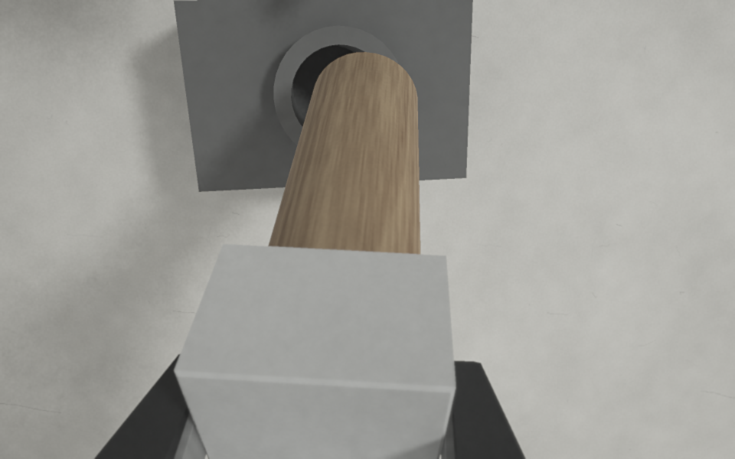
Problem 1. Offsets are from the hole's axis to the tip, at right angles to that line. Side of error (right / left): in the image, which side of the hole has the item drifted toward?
Right
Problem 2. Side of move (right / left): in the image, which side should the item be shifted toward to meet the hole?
Left
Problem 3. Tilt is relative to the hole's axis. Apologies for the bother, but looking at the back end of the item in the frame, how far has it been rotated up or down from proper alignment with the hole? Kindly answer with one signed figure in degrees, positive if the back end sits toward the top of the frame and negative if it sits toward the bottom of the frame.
-22°
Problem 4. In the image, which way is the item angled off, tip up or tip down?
Tip up
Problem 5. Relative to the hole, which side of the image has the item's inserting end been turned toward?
Right
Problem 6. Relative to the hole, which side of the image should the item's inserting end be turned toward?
Left
